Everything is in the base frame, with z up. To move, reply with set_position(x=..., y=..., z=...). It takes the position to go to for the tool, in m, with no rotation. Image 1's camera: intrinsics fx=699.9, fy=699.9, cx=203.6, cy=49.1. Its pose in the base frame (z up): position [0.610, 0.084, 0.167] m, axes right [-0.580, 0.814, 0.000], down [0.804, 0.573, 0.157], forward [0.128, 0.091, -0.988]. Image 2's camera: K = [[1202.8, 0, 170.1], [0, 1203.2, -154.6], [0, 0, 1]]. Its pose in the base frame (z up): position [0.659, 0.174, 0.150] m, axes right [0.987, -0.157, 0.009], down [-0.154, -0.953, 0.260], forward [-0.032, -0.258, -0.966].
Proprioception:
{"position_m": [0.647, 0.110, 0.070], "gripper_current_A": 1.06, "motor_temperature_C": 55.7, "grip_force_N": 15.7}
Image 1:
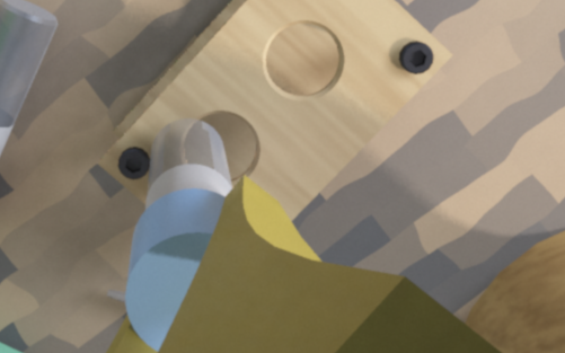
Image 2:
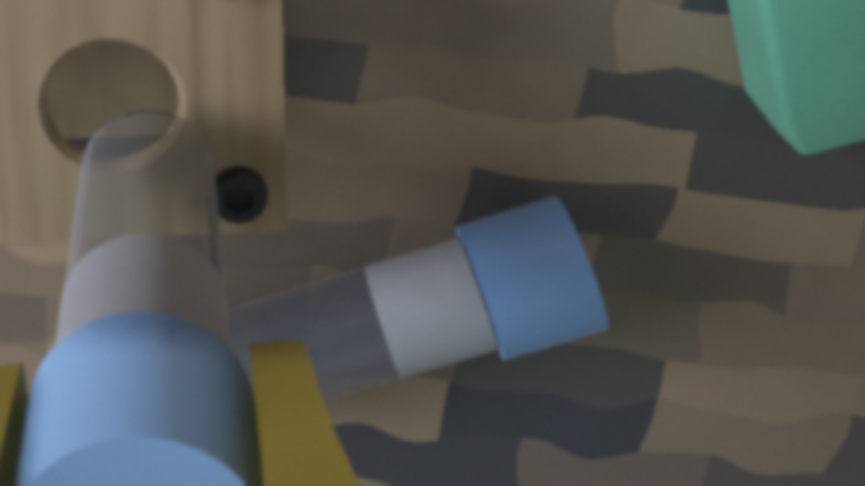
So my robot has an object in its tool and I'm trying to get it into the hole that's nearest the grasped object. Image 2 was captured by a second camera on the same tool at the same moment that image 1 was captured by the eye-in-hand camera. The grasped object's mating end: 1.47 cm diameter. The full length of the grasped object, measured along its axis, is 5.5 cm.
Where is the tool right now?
[0.647, 0.110, 0.070]
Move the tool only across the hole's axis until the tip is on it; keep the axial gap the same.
set_position(x=0.644, y=0.116, z=0.070)
